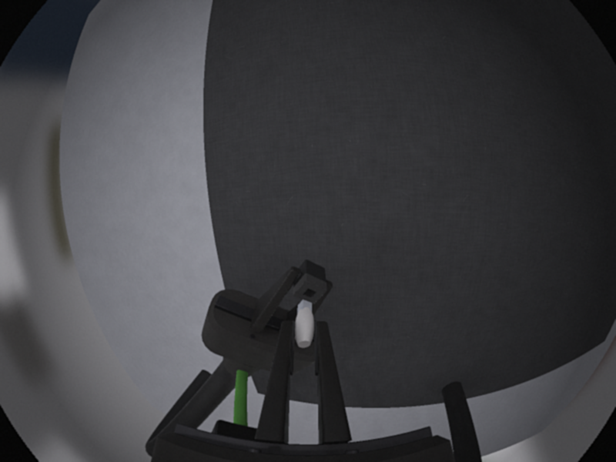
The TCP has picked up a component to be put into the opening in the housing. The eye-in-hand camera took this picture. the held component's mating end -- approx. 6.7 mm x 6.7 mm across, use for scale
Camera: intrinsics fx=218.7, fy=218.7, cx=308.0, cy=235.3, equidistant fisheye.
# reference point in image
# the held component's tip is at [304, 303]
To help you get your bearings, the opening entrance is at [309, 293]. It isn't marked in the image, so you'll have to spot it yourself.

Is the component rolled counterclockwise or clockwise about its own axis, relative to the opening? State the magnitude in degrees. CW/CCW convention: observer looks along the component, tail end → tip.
Hard to tell from this view: probably between 12.0° clockwise and 23.0° counterclockwise. A closer look or another angle would help.
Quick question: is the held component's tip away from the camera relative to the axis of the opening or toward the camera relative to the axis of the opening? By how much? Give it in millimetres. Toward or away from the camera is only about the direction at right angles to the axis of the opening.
Away, 1.9 mm
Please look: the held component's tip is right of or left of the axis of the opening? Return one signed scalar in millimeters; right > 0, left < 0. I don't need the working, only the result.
-3.4
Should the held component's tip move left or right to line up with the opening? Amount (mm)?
Right, 3.4 mm
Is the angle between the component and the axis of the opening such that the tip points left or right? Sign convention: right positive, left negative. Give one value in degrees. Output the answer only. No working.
0.0
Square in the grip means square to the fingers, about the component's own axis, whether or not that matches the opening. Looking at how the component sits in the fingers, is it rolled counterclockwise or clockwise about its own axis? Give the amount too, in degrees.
Can't tell exactly from this view: somewhere between 48.0° clockwise and 12.0° clockwise. A closer look or another angle would help.
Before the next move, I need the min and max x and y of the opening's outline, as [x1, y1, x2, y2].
[302, 288, 316, 297]
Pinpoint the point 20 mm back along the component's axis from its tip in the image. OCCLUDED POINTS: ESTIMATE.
[304, 328]
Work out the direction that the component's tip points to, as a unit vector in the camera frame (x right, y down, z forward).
[0.00, -0.52, 0.85]
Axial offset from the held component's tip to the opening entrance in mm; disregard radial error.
8.1 mm
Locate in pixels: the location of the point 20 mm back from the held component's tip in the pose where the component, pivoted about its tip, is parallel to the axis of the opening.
[304, 328]
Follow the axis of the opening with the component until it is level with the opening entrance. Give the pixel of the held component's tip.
[304, 295]
